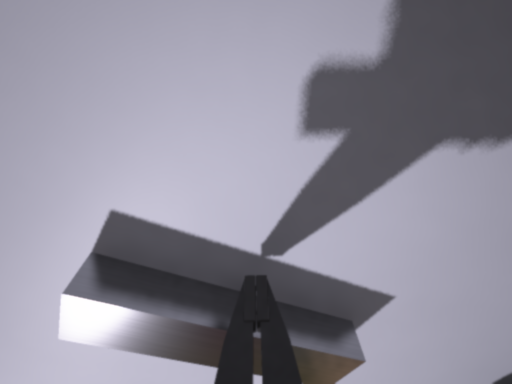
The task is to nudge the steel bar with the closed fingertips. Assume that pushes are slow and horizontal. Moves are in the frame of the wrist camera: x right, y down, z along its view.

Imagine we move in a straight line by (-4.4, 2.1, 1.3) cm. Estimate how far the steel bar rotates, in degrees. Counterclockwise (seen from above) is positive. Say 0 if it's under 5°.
16

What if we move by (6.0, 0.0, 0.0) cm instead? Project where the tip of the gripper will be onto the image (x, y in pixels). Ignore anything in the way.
(372, 280)

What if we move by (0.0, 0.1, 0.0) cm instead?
(255, 282)

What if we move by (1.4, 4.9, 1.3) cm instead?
(279, 360)

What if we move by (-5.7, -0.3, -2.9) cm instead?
(113, 299)

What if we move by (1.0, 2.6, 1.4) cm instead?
(273, 318)
